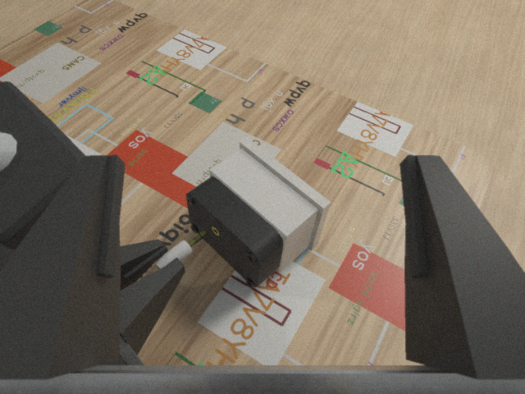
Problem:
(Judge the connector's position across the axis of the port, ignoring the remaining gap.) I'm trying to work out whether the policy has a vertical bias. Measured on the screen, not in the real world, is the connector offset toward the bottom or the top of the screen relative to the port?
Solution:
Top
